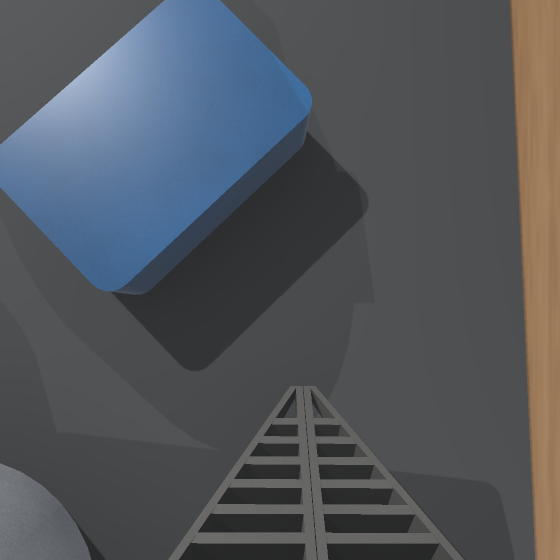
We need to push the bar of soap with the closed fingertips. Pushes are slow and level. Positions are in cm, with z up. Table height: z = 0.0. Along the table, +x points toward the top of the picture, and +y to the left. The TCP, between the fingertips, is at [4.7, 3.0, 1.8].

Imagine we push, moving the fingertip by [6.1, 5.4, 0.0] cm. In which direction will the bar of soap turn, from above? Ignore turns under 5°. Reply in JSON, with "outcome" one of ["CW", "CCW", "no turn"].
{"outcome": "CW"}

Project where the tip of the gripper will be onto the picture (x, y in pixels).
[126, 190]
